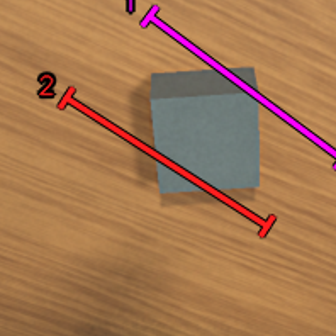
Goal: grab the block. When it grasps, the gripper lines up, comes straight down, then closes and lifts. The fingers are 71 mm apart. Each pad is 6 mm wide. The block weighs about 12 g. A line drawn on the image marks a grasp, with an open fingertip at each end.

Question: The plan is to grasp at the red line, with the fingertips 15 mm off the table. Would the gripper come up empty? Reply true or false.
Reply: true
